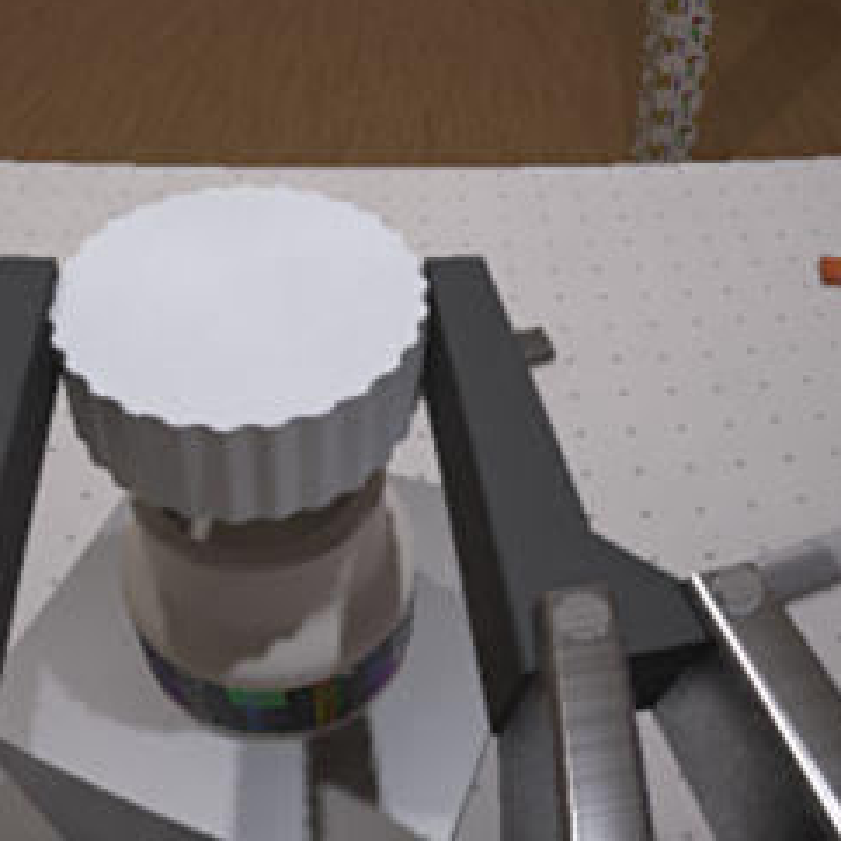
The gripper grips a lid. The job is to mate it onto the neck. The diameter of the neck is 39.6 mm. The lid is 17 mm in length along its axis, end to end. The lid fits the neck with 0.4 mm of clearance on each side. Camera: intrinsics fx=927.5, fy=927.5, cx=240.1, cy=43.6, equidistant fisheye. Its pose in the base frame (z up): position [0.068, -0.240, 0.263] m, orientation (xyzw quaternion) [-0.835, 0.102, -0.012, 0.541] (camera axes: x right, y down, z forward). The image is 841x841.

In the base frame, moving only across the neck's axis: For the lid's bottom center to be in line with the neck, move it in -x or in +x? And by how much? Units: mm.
+x, 0.5 mm
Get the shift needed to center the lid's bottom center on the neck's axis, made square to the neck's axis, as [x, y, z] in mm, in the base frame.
[0.5, 4.4, 0.0]
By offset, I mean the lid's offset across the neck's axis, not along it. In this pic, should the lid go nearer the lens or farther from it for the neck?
Farther
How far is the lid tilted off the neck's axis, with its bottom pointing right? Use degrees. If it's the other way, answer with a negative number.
-2
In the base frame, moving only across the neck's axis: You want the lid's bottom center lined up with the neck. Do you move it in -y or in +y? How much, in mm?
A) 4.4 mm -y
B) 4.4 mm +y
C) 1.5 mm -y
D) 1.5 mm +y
B
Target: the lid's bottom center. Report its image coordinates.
[244, 383]
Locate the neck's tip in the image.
[255, 463]
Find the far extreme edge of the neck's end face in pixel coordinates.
[244, 378]
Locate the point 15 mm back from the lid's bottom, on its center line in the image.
[237, 298]
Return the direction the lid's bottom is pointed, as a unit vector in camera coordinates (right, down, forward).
[0.06, 0.91, 0.42]
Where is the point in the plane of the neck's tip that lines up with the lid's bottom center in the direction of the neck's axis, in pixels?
[257, 485]
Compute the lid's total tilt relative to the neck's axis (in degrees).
2 degrees
